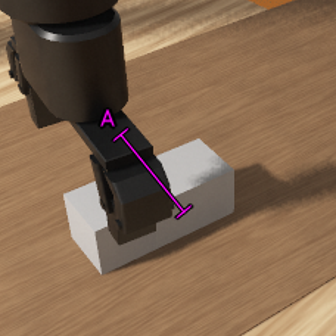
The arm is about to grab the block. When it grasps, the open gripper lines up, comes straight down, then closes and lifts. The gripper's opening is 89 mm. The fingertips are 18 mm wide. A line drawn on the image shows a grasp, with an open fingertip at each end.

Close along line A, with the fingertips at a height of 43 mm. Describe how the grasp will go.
The fingers miss it, and close on air.
